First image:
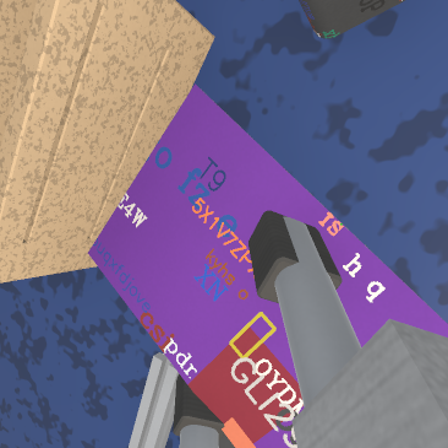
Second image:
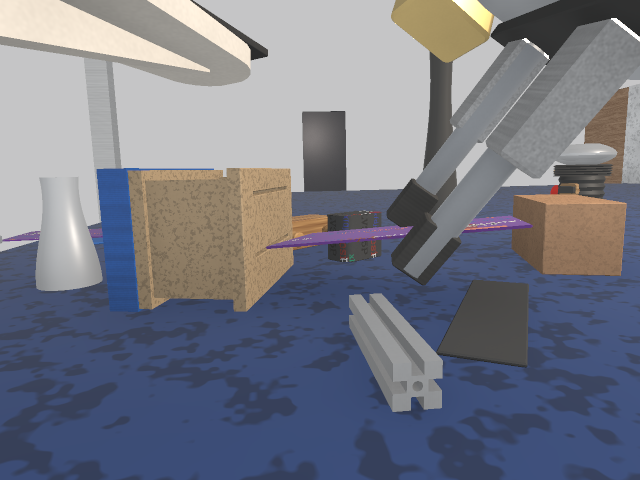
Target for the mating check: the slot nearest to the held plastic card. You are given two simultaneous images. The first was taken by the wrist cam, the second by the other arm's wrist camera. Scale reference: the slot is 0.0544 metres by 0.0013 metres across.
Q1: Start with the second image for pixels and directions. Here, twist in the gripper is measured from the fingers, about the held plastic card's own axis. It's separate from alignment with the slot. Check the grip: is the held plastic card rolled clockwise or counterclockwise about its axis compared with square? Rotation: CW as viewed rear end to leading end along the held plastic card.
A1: clockwise

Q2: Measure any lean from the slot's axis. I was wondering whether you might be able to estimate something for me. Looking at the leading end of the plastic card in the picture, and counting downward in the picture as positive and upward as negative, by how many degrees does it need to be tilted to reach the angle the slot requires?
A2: -4.6°

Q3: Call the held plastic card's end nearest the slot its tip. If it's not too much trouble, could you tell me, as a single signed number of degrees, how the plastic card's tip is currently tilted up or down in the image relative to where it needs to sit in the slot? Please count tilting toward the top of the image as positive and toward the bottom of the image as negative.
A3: -4.6°

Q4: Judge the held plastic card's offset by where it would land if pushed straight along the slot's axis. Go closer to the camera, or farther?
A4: Farther.

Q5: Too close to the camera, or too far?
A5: Too close.

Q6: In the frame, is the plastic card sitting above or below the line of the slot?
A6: Above

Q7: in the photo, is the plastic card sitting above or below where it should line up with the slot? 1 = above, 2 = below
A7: 1

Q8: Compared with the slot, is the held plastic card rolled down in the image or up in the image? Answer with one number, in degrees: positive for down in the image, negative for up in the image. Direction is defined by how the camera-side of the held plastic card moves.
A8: -3.3

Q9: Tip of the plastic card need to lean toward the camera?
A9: Yes
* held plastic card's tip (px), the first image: (135, 178)
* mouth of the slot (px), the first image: (123, 155)
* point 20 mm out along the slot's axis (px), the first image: (175, 196)
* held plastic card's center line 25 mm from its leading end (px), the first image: (192, 243)
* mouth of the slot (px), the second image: (274, 243)
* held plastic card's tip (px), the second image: (292, 240)
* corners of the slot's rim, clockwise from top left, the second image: (256, 253), (288, 233), (288, 236), (256, 257)
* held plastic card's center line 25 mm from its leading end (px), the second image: (351, 234)
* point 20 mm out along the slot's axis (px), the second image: (322, 243)
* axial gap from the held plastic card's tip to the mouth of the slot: 8.0 mm
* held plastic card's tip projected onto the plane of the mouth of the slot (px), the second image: (273, 240)
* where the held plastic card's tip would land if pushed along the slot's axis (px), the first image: (115, 162)
